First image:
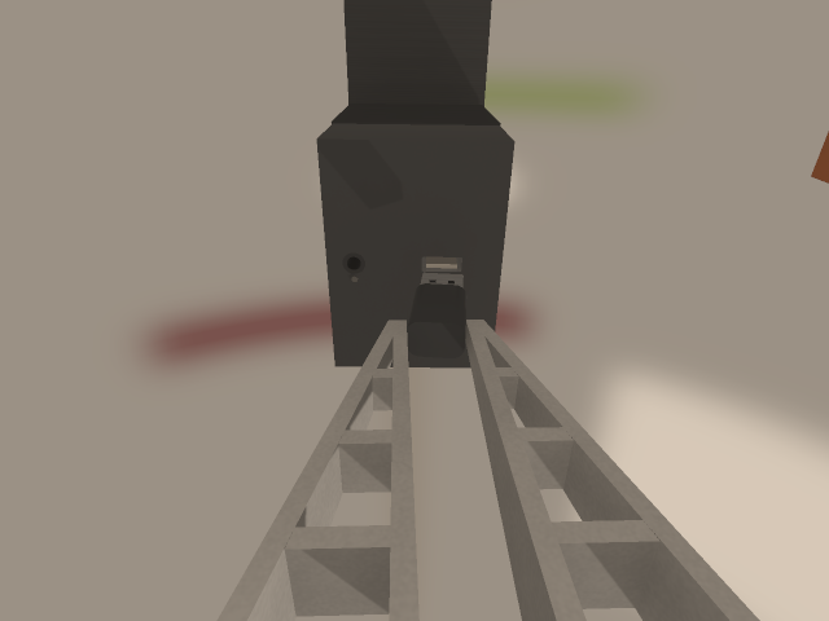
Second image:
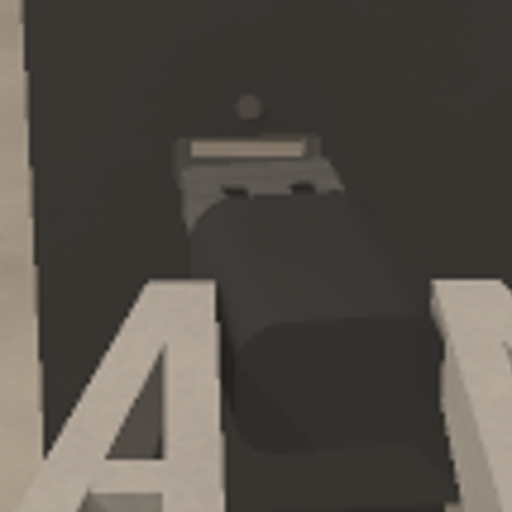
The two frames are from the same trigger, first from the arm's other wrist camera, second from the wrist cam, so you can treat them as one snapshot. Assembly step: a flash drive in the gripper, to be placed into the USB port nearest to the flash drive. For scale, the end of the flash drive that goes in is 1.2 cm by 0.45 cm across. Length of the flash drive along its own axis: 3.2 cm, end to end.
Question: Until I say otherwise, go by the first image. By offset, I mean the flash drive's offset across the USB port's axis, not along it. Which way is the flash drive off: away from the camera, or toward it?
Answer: away
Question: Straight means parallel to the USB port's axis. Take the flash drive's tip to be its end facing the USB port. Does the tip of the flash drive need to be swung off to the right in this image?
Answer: No.
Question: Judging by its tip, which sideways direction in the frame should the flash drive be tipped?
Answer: Left
